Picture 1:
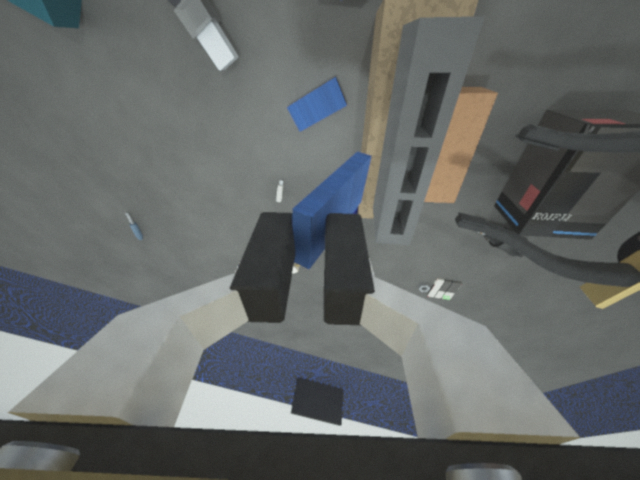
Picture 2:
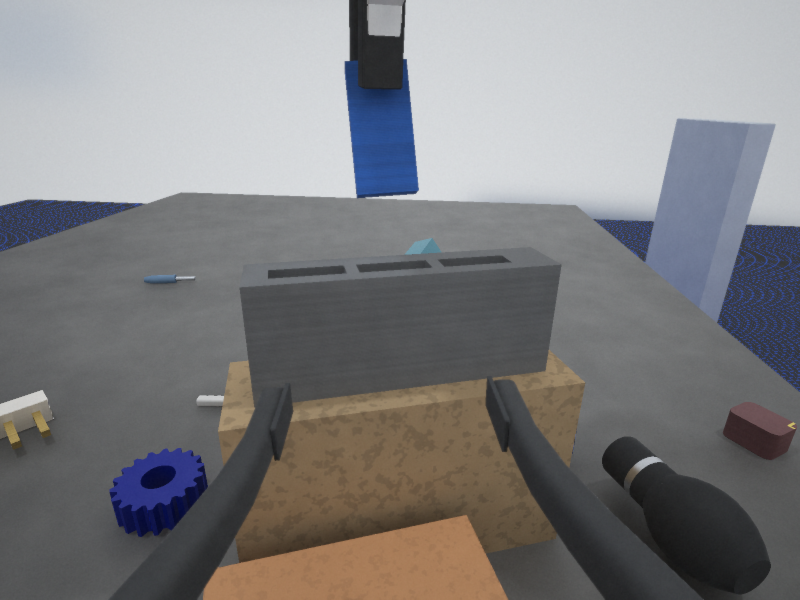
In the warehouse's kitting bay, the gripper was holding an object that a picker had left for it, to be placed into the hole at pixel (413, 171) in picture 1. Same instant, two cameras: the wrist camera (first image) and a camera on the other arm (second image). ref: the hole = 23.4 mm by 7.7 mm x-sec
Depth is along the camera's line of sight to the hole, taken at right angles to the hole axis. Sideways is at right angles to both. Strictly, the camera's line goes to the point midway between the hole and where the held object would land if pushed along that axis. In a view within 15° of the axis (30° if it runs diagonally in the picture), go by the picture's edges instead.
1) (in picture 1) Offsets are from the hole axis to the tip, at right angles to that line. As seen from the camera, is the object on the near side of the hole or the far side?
near
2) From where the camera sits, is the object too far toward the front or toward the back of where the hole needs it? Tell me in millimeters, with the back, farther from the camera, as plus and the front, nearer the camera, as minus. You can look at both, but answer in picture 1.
-13.0 mm
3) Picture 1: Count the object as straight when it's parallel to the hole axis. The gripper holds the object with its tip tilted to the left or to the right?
The tip is tilted to the right.
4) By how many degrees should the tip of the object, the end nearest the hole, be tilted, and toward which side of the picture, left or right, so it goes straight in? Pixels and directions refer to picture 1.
20° to the left
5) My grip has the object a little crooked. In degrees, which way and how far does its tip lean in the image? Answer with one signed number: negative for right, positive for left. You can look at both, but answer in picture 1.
-20°
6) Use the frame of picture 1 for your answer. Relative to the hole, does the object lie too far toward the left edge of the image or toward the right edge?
It lies too far toward the left edge.
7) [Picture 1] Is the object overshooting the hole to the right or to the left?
left
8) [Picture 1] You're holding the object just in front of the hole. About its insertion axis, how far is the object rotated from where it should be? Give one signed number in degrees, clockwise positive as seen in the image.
+5°
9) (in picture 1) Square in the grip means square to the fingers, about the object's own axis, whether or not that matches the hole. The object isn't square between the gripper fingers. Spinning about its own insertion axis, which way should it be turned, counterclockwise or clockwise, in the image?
counterclockwise
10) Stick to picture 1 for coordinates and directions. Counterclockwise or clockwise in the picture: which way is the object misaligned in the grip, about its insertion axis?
clockwise
